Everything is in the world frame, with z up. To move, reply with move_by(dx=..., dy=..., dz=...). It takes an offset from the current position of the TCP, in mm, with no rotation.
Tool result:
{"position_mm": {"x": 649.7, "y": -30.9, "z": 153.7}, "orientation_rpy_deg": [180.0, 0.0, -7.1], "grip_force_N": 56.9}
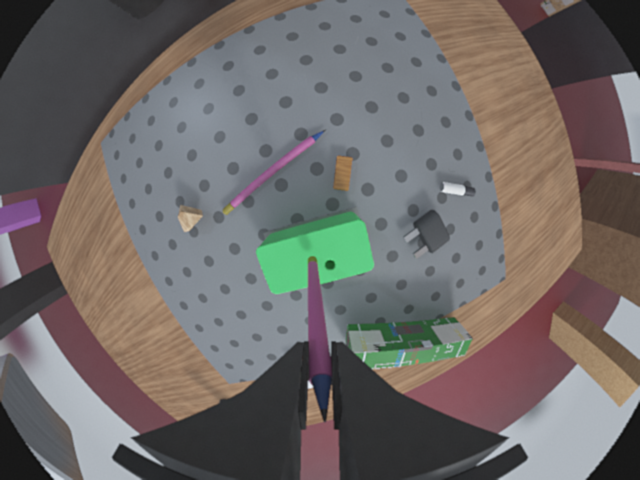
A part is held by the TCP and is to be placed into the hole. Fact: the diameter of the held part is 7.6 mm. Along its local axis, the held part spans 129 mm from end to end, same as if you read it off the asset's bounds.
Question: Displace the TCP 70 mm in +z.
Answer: move_by(dx=0.0, dy=0.0, dz=70.0)

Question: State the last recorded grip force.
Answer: 56.9 N
